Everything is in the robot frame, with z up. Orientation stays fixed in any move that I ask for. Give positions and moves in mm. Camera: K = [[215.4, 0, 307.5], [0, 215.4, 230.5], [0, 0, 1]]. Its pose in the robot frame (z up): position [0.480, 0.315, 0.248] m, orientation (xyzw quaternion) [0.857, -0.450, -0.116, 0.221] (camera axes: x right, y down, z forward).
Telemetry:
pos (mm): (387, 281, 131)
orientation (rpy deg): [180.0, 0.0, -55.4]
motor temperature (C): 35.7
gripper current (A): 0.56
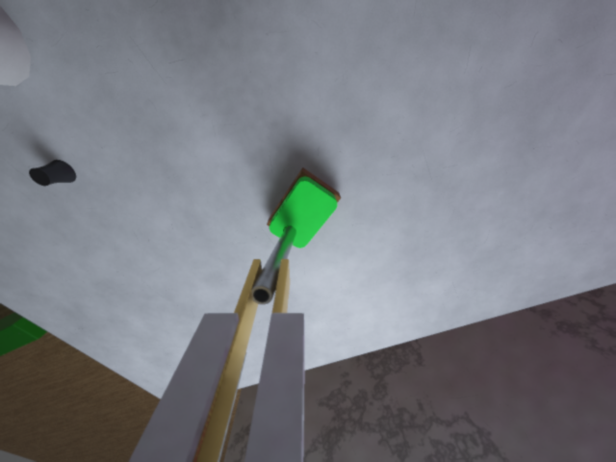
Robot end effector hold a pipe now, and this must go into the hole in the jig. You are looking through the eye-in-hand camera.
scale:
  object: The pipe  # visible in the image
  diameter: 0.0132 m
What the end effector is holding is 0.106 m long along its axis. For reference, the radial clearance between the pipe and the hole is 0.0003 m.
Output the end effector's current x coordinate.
387 mm
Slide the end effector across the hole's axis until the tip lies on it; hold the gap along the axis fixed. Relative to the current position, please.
(-3, 0, 0)
